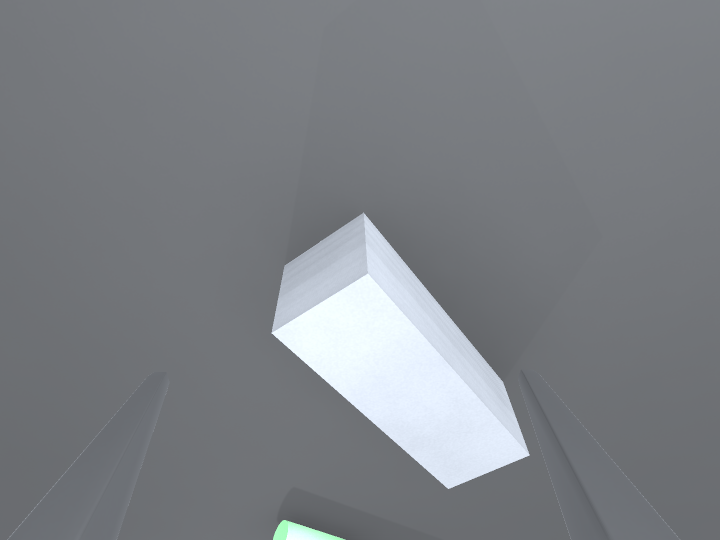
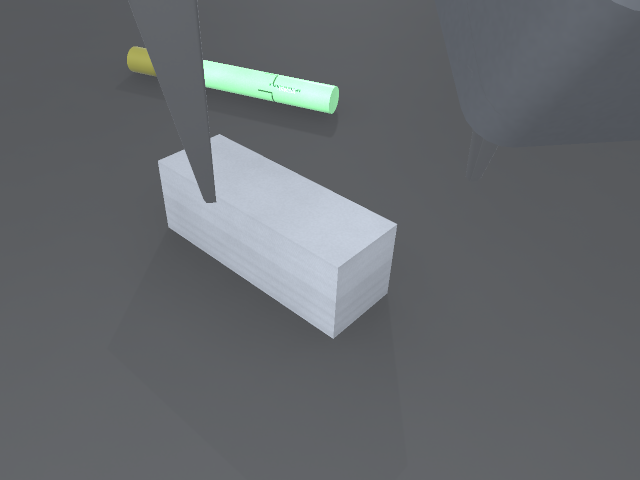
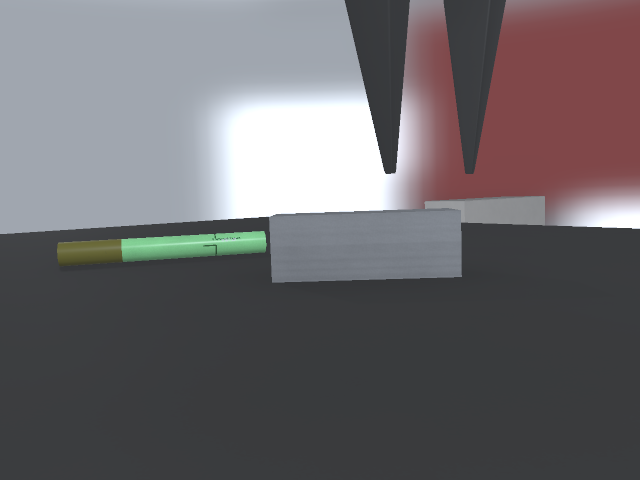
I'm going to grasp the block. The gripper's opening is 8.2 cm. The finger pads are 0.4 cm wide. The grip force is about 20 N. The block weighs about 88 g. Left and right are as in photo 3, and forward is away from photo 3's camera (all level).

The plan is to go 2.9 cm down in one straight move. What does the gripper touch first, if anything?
Nothing
